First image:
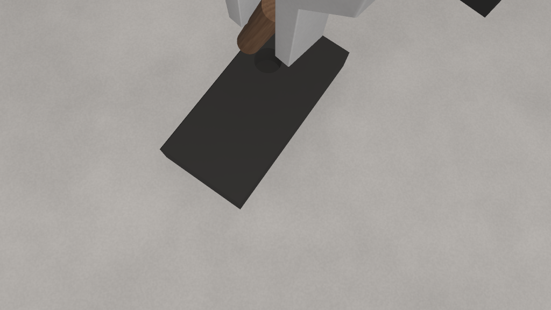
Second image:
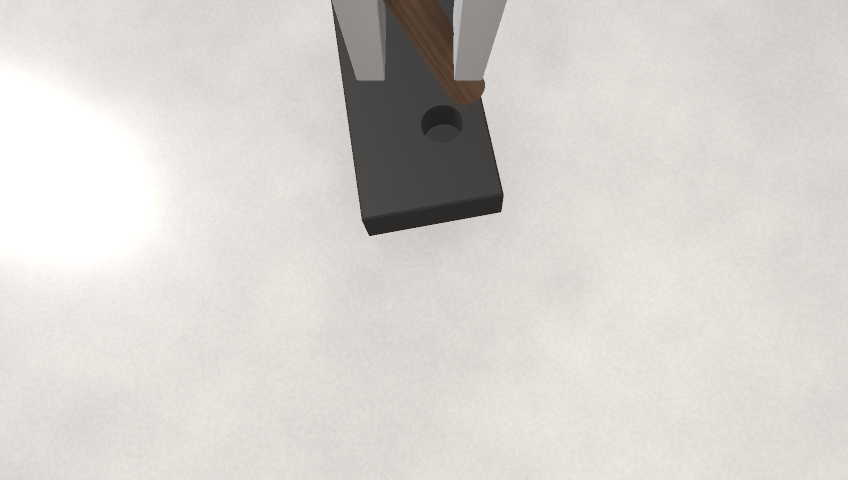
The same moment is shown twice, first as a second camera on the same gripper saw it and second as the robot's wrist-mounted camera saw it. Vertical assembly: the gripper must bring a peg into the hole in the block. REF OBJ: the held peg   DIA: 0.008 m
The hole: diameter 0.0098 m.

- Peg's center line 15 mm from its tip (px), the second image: (440, 47)
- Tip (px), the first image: (249, 41)
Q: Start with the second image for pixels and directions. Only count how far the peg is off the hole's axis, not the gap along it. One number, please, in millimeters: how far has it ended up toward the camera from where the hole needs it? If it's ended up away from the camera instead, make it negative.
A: -3.1 mm
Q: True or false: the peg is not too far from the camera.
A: False
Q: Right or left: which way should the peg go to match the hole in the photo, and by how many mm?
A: Left, 6.0 mm
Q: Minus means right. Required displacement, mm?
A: 6.0 mm
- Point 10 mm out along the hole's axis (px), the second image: (440, 99)
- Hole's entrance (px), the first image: (267, 60)
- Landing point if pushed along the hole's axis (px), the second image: (467, 110)
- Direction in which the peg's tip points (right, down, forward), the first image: [-0.27, -0.02, 0.96]
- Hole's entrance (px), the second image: (442, 123)
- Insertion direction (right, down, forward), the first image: [-0.05, 0.26, 0.97]
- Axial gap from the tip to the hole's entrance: 8.7 mm
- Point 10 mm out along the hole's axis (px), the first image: (269, 45)
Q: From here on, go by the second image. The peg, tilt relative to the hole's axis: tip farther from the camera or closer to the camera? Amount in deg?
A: 3 degrees closer
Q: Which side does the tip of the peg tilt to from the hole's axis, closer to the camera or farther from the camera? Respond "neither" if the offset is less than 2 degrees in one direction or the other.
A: Closer
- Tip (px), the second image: (467, 89)
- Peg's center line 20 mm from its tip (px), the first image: (263, 23)
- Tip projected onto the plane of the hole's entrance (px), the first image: (249, 55)
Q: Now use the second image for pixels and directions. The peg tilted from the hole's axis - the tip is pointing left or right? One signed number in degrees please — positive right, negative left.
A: 20
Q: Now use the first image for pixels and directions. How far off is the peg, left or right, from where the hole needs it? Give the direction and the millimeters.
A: 6.5 mm left
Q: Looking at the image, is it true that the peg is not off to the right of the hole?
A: Yes
